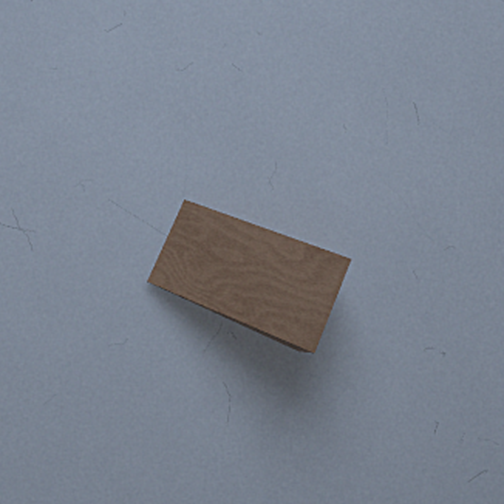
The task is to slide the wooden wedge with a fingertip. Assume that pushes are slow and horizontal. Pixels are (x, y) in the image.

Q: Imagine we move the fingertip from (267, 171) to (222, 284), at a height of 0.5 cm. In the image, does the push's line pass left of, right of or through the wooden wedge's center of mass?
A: Left of it

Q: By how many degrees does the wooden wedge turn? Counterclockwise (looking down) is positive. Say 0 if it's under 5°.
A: 40
